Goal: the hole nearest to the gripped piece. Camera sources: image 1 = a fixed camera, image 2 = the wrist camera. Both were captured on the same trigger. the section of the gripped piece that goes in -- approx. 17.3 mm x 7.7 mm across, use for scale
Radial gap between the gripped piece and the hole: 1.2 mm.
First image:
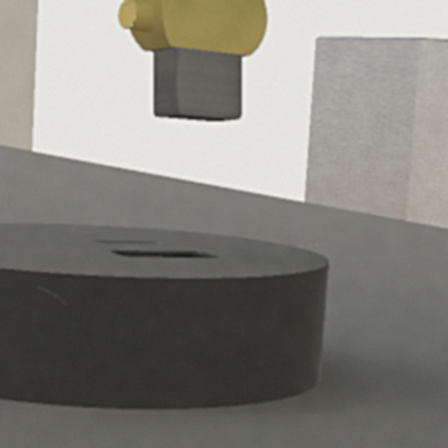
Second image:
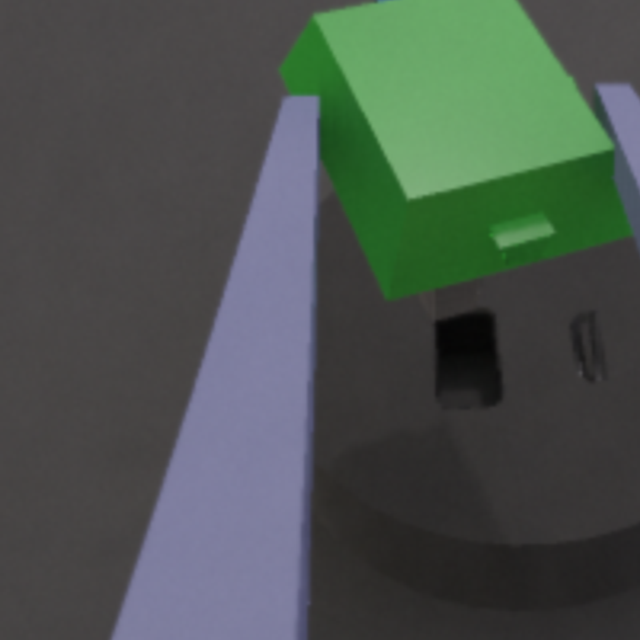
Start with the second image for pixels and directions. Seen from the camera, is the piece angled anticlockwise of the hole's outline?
Yes
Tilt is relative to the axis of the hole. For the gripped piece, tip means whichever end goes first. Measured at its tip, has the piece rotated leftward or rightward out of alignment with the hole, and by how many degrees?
Leftward, 8°
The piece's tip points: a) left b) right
a
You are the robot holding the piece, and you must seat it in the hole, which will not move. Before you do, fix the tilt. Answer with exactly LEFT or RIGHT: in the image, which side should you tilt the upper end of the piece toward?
LEFT
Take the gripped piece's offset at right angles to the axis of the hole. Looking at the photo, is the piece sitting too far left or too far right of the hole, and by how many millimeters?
Too far left, 4 mm
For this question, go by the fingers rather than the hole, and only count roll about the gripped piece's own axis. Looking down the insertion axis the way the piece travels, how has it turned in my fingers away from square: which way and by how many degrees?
Counterclockwise, 19 degrees
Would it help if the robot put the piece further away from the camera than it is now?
Yes
